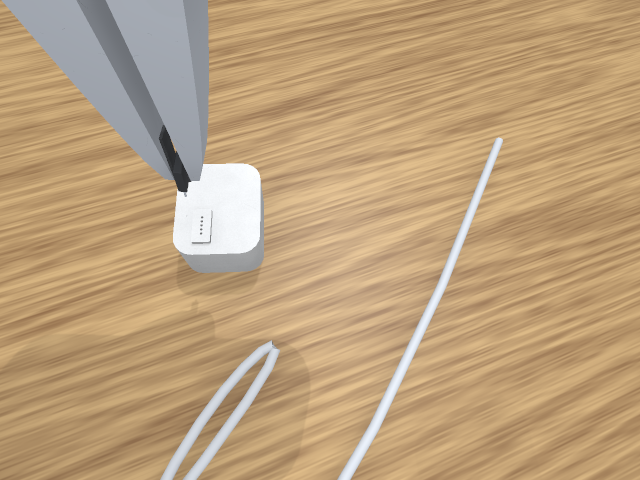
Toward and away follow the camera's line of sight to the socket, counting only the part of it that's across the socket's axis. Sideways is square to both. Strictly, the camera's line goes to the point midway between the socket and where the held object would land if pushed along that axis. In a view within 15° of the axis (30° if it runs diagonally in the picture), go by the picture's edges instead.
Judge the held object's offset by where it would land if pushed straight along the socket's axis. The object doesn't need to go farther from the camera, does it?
Yes, it does.

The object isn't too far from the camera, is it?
No, it isn't.

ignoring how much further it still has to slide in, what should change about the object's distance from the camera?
make it farther

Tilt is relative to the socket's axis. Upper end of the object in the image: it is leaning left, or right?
right

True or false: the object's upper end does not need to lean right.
true

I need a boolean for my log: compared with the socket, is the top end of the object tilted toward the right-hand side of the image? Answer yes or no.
yes

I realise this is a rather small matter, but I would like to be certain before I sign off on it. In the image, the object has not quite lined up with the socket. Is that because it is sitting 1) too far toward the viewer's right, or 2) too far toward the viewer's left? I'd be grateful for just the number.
1

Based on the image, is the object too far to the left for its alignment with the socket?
No
